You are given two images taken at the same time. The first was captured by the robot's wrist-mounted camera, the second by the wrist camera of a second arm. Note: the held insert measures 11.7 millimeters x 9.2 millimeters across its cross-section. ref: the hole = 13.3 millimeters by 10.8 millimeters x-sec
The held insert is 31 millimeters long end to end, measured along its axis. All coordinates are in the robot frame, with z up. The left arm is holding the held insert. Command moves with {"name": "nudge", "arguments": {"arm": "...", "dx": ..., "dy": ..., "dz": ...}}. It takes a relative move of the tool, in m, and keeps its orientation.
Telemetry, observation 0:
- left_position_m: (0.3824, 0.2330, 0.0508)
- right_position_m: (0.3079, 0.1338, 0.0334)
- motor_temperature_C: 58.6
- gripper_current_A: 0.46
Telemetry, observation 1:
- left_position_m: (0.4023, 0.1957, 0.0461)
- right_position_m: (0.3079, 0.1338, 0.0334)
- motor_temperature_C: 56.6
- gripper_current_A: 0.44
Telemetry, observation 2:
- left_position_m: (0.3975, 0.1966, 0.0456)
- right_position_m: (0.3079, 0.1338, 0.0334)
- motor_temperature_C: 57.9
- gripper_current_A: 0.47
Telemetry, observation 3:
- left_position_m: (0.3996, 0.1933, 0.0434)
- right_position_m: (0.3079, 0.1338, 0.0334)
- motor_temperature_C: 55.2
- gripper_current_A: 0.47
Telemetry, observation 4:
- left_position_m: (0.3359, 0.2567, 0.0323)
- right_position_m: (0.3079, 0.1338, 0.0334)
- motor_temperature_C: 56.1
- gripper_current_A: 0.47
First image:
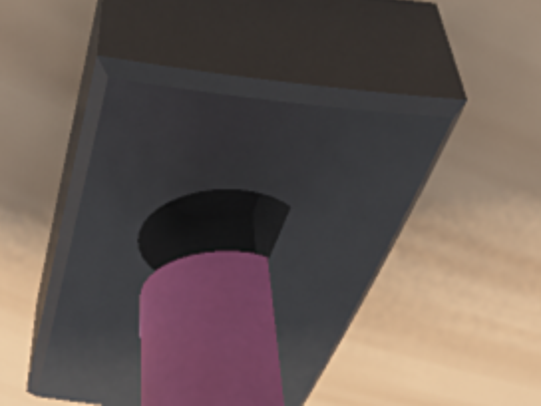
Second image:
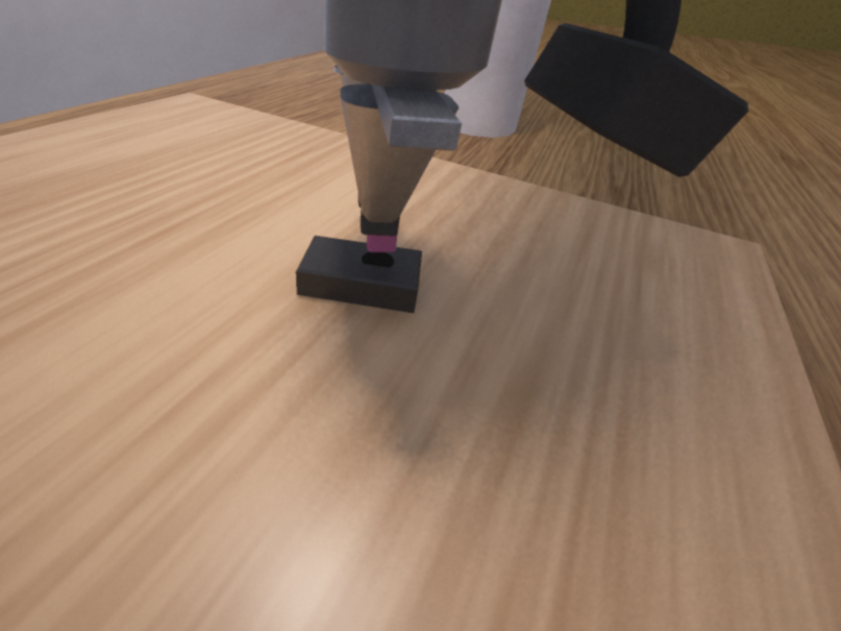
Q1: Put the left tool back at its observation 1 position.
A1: {"name": "nudge", "arguments": {"arm": "left", "dx": 0.0664, "dy": -0.0610, "dz": 0.0138}}

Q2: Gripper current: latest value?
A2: 0.47 A
